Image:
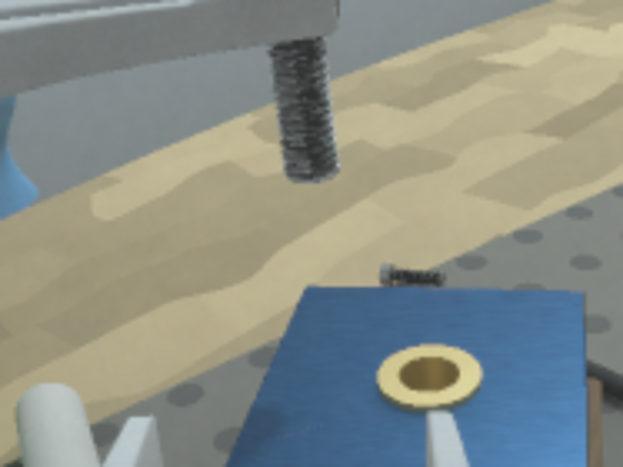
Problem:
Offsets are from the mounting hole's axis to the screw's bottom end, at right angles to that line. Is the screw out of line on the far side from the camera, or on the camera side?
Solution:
On the far side from the camera, 14.4 mm.

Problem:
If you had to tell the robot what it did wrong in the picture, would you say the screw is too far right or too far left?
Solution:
I'd say it's too far left.

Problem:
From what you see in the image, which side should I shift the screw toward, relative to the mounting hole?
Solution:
The right

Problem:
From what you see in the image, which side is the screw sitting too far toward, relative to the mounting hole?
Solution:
The left
